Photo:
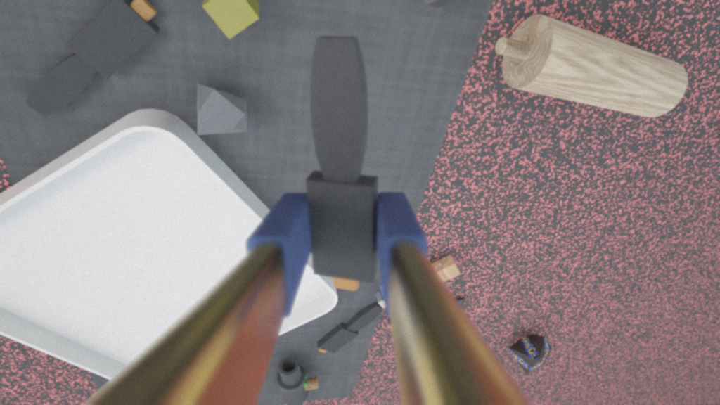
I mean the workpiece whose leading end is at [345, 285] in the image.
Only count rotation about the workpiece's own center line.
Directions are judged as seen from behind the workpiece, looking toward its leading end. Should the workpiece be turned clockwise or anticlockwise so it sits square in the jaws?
anticlockwise
